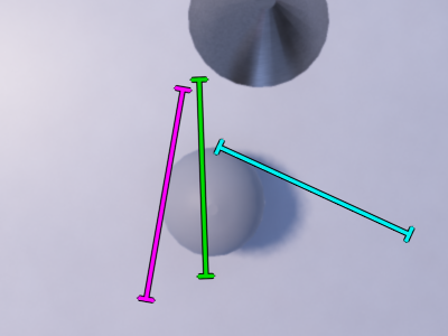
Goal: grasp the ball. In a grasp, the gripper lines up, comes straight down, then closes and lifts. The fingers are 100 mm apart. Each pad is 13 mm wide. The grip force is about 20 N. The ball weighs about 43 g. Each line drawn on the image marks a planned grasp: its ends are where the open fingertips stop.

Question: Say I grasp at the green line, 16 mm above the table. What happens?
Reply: It's held firmly, and lifts cleanly.
